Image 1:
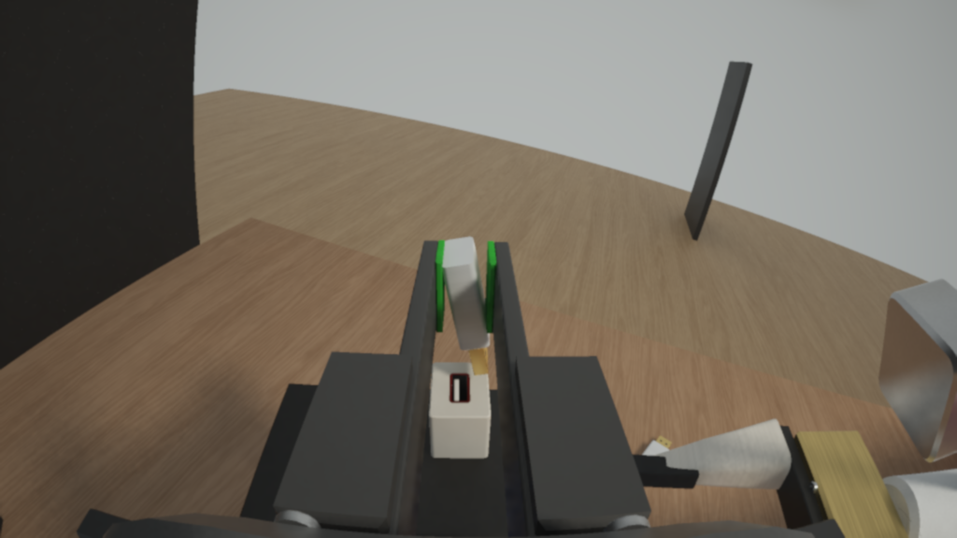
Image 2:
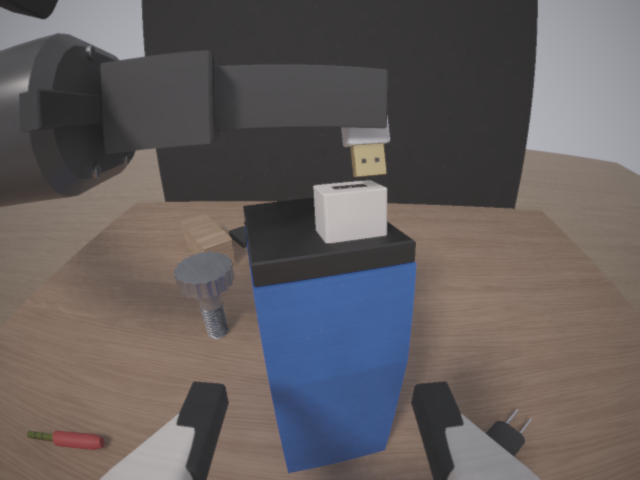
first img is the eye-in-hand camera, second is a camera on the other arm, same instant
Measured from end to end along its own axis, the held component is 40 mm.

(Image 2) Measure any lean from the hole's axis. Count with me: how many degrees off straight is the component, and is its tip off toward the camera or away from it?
10 degrees, toward the camera.
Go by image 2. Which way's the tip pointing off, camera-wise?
Toward the camera.
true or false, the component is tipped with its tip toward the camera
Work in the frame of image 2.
true
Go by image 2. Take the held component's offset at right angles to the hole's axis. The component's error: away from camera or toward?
Toward the camera.
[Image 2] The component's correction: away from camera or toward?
Away from the camera.
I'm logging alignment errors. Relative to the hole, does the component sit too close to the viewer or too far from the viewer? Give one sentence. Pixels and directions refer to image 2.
It sits too close to the viewer.
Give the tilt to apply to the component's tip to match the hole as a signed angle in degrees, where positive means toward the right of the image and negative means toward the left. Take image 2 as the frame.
-4°
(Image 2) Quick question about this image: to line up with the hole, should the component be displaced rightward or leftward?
It should be displaced leftward.
